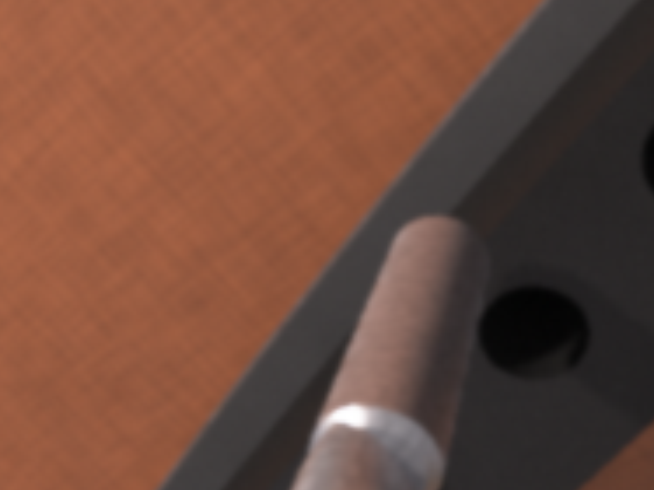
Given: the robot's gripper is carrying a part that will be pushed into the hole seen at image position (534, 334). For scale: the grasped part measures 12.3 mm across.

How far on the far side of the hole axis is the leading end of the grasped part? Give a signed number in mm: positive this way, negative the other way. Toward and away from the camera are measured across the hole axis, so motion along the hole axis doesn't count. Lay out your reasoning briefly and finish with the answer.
Leading end at (441, 257), hole at (534, 334)
Gap along the axis ≈ 7.2 mm
Pushed straight in, it lands at (447, 230)
Its miss has a component of 90.5 px nearer to the camera
Scale that way ≈ 6.5 px/mm
Offset = 90.5 / 6.5 = 13.9 mm
Answer: -13.9
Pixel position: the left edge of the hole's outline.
(478, 326)
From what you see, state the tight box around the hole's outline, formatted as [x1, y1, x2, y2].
[477, 285, 590, 380]
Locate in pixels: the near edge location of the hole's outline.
(542, 286)
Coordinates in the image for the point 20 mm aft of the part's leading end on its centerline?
(414, 341)
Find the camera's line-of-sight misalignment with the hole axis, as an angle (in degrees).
33
